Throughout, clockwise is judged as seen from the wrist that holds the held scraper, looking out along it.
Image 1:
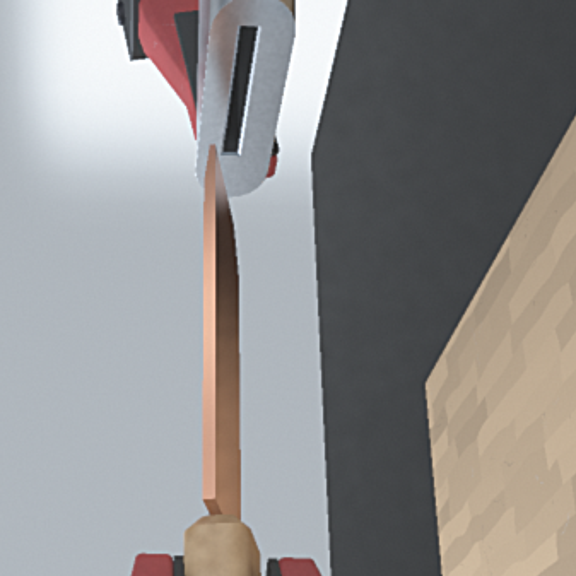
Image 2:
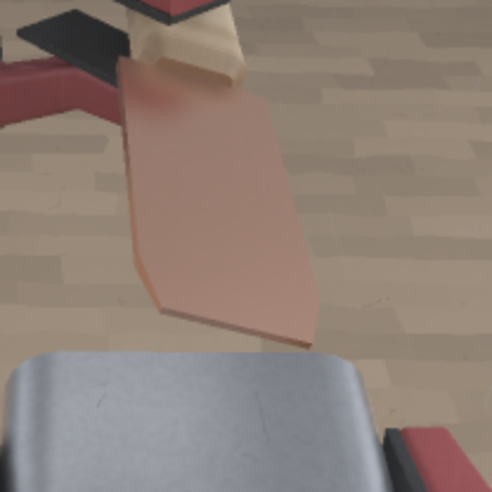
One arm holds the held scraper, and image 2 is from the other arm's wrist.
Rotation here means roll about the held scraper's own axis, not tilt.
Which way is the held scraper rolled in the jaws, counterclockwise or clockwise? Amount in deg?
16.0° counterclockwise

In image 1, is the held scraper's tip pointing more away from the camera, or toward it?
away

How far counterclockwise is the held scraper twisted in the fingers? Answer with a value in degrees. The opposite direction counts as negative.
16.0

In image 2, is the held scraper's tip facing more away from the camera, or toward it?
toward
